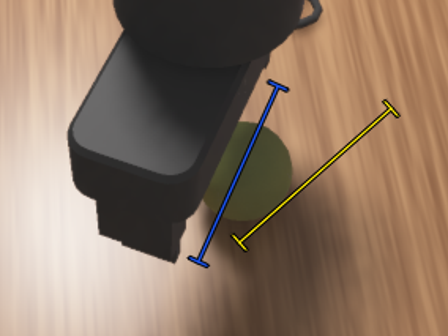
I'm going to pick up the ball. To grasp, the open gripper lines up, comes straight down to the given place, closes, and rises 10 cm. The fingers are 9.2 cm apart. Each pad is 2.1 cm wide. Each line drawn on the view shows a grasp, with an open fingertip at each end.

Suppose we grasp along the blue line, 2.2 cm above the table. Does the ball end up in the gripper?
Yes
